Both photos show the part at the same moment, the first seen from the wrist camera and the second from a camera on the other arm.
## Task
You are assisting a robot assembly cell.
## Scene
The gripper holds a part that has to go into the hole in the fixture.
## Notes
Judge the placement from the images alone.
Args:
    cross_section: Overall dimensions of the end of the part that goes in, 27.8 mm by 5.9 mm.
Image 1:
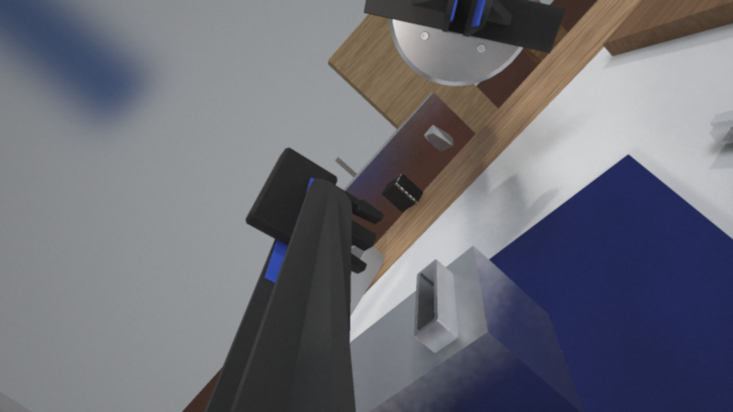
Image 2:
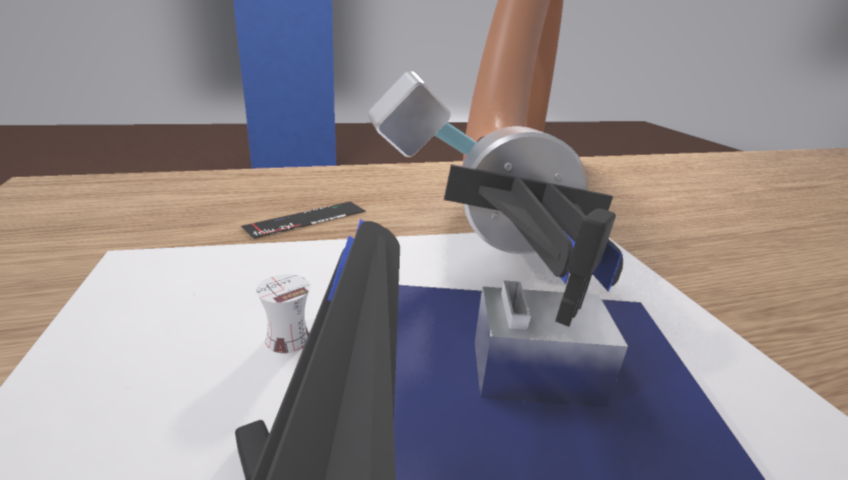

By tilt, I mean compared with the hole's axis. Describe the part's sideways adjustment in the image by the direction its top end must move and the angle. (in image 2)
Left, 4°
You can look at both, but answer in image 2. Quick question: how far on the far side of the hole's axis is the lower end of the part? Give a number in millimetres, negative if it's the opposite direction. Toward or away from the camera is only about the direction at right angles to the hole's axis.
-25.7
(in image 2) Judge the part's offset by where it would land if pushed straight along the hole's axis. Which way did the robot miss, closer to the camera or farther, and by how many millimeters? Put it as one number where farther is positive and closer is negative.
-25.7 mm
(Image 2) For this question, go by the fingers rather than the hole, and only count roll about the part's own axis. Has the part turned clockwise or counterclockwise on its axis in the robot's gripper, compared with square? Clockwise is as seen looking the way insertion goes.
Clockwise
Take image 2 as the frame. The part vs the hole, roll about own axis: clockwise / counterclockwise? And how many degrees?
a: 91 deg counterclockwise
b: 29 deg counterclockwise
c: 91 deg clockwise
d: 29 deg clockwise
d
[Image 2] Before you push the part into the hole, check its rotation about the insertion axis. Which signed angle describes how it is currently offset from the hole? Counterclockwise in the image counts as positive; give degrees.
-29°
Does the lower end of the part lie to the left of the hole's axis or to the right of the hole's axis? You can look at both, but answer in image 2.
Right
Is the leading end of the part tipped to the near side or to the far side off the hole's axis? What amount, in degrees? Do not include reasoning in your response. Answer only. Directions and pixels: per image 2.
10 deg to the near side
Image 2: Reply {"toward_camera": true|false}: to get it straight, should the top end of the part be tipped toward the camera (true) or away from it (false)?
{"toward_camera": true}
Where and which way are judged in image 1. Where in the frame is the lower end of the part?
(371, 243)
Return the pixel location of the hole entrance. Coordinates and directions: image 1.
(426, 294)
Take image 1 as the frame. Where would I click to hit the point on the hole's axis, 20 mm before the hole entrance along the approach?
(378, 253)
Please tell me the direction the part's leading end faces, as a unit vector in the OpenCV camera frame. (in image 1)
[0.82, 0.50, 0.28]
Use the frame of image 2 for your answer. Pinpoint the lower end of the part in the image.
(568, 314)
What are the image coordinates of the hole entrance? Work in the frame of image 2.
(516, 297)
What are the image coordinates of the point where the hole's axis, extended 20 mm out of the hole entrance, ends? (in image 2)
(522, 262)
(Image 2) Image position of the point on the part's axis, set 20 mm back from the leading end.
(582, 271)
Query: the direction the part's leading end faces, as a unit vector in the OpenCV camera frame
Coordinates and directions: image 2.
[-0.19, 0.93, 0.31]
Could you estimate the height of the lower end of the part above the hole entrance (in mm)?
13.9
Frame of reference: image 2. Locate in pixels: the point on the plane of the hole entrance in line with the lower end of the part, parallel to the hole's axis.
(562, 340)
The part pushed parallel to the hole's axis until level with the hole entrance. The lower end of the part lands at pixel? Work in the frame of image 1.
(397, 266)
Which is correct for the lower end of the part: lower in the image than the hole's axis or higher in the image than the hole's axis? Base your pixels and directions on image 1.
Higher
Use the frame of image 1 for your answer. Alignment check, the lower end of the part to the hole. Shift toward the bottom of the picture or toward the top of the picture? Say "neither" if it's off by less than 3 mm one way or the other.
neither
